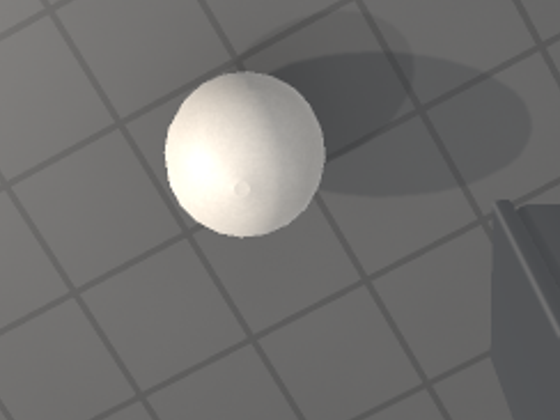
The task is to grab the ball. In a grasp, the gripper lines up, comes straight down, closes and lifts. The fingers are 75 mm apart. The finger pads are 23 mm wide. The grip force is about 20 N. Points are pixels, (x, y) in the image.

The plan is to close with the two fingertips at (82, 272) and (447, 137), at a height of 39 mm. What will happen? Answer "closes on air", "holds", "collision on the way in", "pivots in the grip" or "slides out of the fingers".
closes on air
